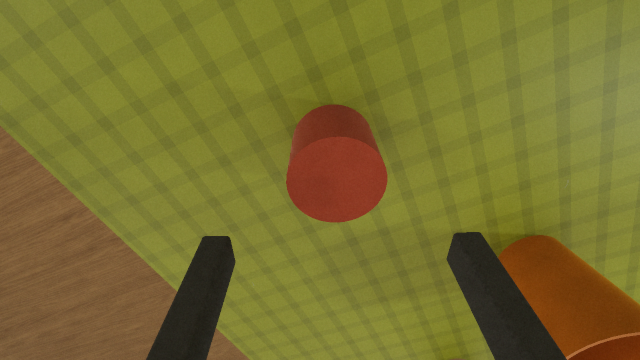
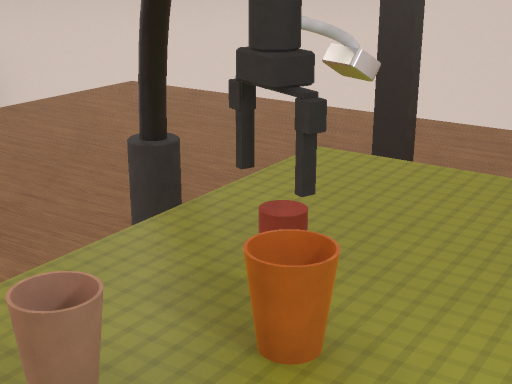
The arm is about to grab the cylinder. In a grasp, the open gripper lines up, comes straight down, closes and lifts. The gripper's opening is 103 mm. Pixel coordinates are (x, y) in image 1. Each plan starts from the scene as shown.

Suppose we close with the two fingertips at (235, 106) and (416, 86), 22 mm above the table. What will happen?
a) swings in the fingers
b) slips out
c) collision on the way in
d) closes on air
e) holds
d

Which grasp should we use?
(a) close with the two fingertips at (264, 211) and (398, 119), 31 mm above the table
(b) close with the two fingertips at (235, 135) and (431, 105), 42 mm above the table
(a)

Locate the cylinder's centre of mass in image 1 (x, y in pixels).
(334, 161)
